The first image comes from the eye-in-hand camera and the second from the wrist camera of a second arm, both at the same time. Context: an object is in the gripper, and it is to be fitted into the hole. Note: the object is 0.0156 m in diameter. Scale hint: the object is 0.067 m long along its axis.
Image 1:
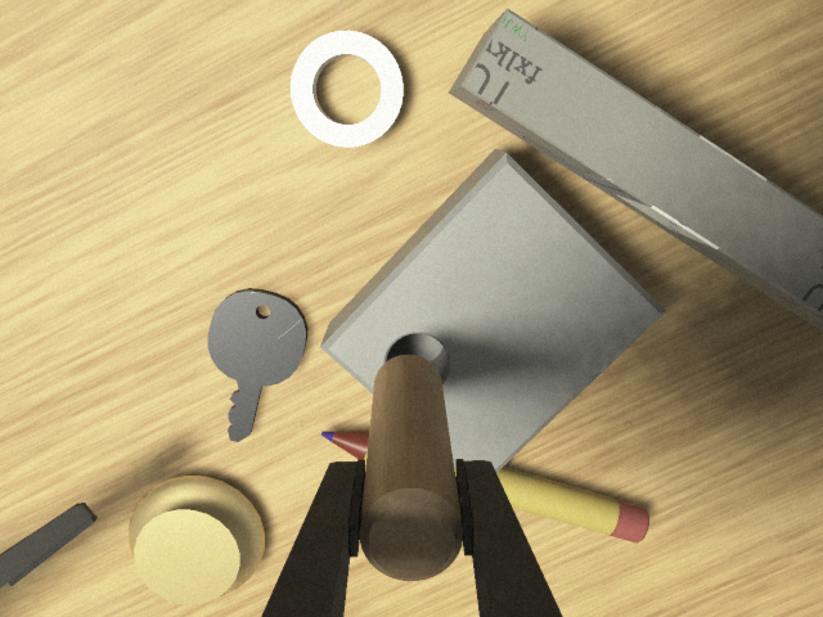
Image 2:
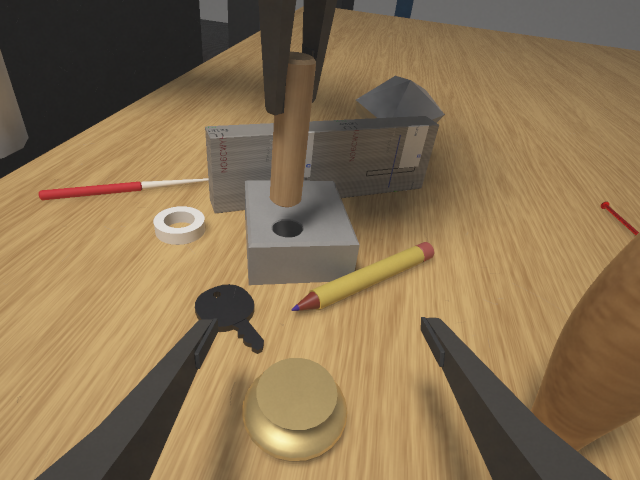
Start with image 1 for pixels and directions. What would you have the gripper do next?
Shift the object 2.3 mm right and 0.6 mm farther from the camera. Then slide it straight in.
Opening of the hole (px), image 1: (417, 364)
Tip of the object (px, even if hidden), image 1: (408, 384)
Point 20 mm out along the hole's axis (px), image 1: (418, 390)
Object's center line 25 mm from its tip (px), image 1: (409, 427)
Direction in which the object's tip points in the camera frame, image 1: [-0.01, -0.25, 0.97]
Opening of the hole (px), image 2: (287, 227)
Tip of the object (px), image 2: (285, 200)
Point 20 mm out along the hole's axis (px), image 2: (289, 194)
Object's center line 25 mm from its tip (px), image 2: (289, 153)
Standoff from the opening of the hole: 17.6 mm
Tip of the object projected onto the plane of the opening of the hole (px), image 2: (283, 229)
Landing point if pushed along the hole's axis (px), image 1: (408, 362)
